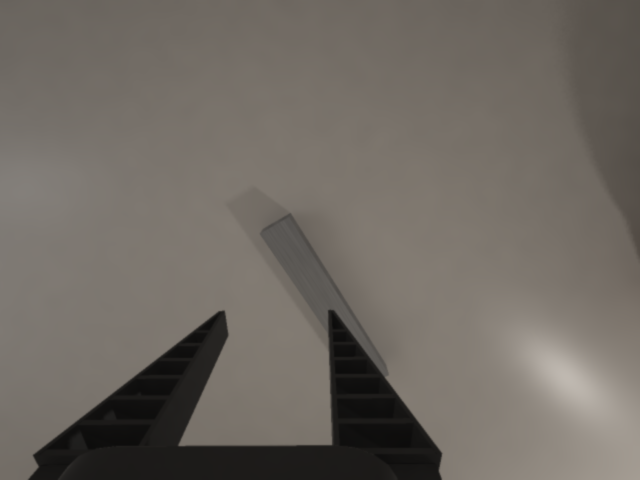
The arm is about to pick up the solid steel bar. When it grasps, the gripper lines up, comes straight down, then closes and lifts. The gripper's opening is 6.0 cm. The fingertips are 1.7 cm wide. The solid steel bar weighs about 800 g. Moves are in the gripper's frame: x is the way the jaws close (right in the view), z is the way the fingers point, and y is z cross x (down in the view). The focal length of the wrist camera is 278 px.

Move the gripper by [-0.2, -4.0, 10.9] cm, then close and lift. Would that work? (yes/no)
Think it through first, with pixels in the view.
Open fingertips: [256, 212] and [322, 211]
Their height above the table: 0.8 cm
Way in: clear.
The fingers overlap it by 0.8 cm from their tips.
They meet a corner or a slope.
That's too steep for friction to hold.
Answer: no

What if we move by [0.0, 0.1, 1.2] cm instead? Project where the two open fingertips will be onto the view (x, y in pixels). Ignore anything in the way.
[233, 313] and [327, 312]

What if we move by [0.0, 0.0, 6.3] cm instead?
[251, 275] and [326, 274]
